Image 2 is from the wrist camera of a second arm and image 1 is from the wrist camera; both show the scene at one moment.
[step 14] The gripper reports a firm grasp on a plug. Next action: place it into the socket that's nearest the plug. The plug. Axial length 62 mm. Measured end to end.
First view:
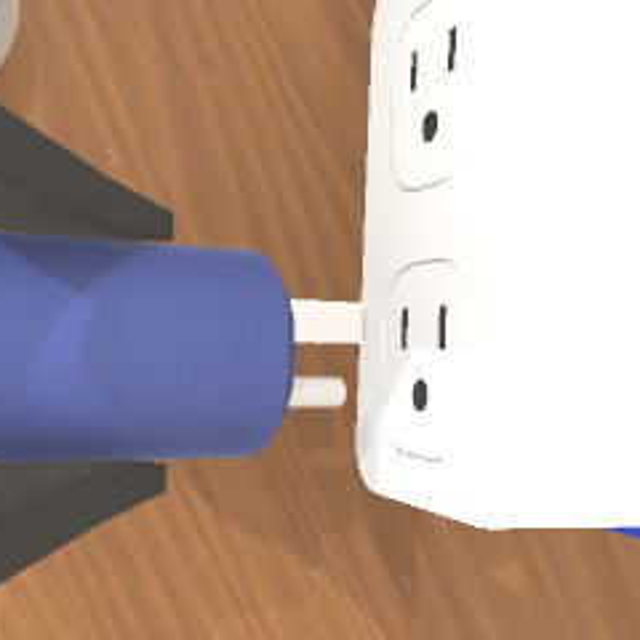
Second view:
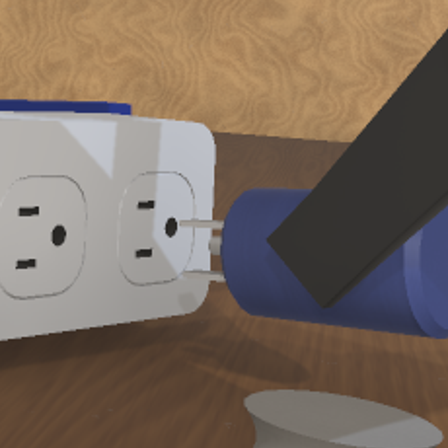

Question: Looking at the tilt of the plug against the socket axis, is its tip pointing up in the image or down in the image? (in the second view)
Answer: down

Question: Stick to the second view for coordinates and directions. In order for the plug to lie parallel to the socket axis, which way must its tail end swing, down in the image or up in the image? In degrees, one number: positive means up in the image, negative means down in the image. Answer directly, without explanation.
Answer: -6

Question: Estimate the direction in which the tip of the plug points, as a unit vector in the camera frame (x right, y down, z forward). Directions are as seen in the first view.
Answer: [0.91, 0.04, 0.41]

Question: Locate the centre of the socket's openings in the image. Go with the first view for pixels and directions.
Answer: [421, 359]

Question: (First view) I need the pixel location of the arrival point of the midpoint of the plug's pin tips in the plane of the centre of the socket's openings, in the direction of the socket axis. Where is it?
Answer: [413, 359]

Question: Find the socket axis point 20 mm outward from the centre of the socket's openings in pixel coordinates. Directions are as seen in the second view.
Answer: [223, 241]

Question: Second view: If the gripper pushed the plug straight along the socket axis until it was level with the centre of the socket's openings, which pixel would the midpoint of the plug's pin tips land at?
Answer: [157, 238]

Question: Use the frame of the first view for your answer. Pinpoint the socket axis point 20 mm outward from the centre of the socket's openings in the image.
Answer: [307, 353]

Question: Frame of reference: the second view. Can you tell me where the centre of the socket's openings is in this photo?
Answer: [157, 228]

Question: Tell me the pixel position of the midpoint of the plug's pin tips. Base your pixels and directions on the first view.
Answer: [341, 355]

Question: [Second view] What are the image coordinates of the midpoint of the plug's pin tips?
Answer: [199, 246]

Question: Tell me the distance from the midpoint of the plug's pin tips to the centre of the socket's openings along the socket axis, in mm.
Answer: 13.1 mm

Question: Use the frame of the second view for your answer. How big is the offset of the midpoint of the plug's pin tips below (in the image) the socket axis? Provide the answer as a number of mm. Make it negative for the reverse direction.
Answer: 2.6

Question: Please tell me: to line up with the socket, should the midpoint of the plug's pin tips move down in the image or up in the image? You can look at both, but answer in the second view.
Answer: up

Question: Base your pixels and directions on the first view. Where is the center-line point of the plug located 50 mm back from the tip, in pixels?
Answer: [31, 348]

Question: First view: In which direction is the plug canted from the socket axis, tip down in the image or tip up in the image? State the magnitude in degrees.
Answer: up, 1°
